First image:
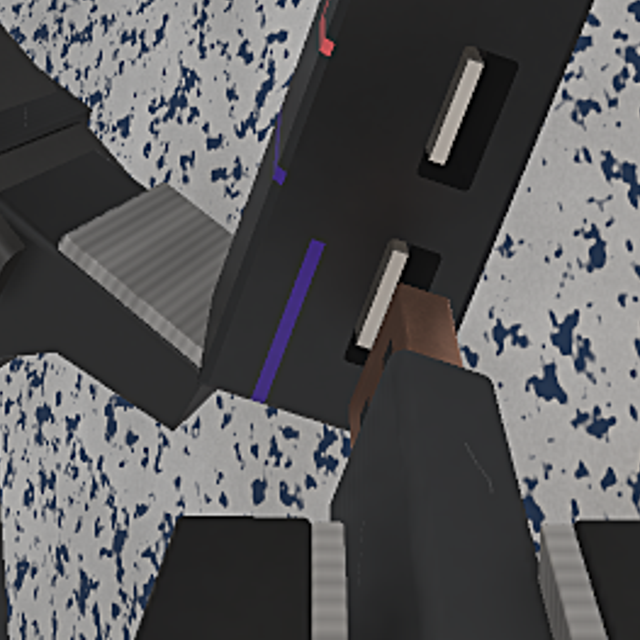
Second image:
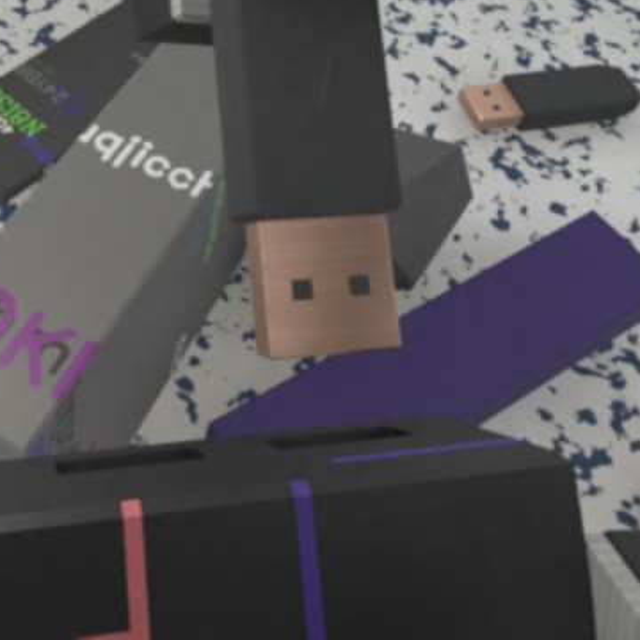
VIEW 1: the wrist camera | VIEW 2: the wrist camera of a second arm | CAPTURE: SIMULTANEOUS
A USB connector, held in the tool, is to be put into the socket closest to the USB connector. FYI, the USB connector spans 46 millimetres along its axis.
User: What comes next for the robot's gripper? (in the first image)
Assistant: It's lined up and straight, so slide it straight in.
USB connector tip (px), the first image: (398, 352)
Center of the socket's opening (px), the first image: (392, 308)
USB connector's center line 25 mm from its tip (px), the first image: (426, 575)
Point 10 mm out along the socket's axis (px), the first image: (400, 372)
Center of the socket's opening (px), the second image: (337, 437)
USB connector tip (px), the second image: (328, 352)
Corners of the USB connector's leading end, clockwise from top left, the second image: (256, 356), (380, 344), (402, 348), (271, 360)
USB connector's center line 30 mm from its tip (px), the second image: (294, 26)
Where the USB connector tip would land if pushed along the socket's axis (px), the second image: (337, 437)
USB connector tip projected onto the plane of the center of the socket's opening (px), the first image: (392, 307)
